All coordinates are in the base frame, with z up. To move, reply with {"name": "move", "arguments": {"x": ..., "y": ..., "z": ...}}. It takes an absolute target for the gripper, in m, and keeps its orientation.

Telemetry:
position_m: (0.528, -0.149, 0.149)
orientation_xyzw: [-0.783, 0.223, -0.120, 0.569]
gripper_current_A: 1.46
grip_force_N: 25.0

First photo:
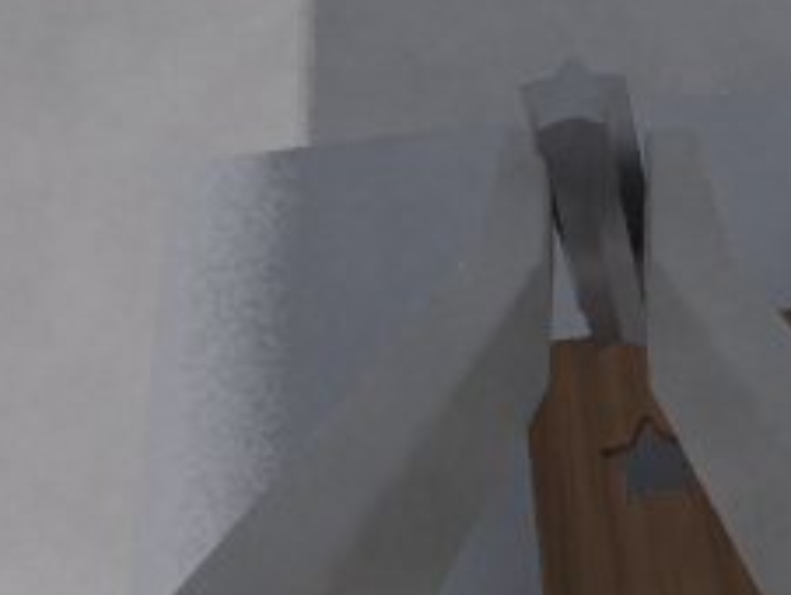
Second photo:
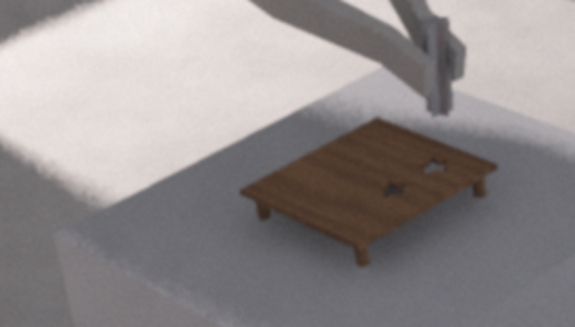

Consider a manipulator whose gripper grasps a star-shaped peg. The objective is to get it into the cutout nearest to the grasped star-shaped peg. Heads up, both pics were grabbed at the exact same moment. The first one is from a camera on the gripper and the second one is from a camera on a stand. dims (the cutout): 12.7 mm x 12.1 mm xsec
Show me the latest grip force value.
25.0 N
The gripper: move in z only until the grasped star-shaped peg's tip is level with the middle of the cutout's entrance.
{"name": "move", "arguments": {"x": 0.528, "y": -0.149, "z": 0.126}}
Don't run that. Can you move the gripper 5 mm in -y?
{"name": "move", "arguments": {"x": 0.528, "y": -0.154, "z": 0.149}}
